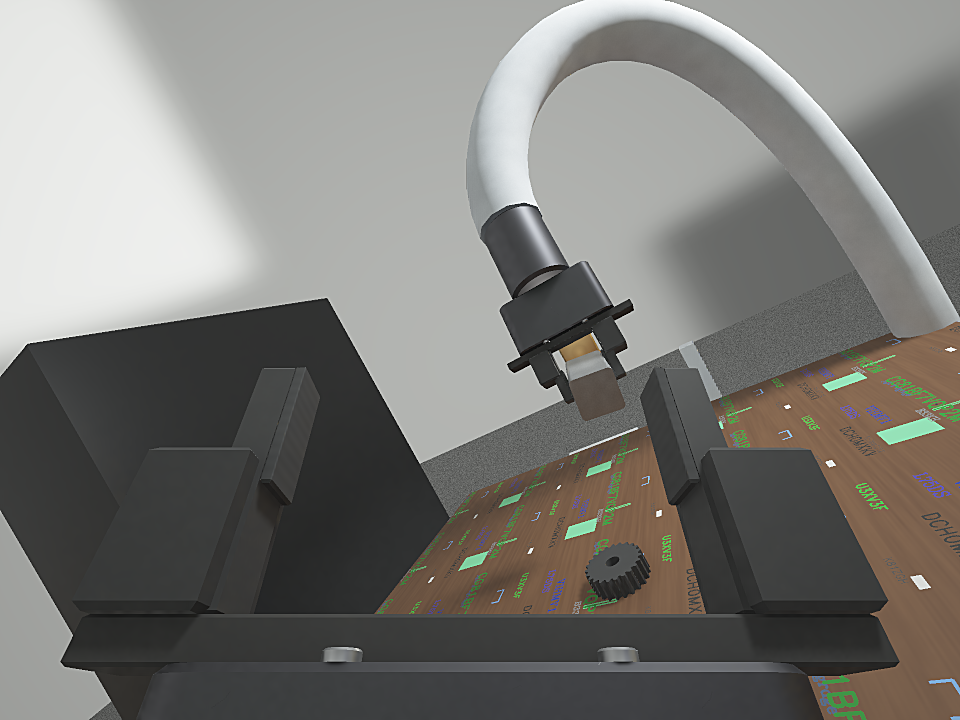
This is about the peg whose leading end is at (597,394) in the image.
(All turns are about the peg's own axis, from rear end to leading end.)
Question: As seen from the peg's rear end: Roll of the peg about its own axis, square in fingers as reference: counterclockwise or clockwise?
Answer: counterclockwise
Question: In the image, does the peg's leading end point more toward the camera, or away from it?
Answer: toward
